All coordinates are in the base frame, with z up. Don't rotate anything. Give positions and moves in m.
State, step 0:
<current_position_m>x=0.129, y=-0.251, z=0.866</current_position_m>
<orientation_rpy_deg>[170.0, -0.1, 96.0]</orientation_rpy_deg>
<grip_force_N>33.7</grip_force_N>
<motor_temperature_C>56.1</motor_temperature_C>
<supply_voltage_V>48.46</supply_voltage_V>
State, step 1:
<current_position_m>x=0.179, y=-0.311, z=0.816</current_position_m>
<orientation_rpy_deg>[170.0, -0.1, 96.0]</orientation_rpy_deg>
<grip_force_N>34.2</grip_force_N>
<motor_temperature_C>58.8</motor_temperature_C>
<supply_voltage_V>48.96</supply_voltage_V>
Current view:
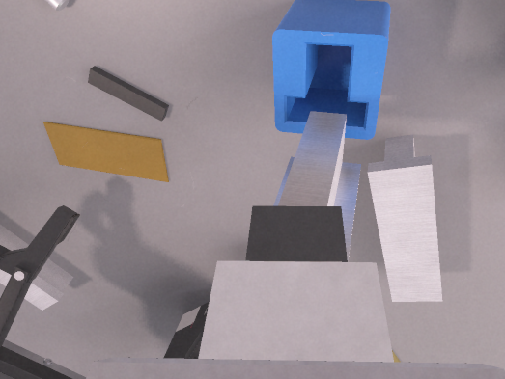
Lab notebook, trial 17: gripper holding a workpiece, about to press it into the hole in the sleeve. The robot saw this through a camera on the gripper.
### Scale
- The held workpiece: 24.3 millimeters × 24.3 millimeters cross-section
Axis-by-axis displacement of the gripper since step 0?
x=0.050, y=-0.060, z=-0.050
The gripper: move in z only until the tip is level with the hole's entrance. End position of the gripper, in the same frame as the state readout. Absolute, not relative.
x=0.179, y=-0.311, z=0.806
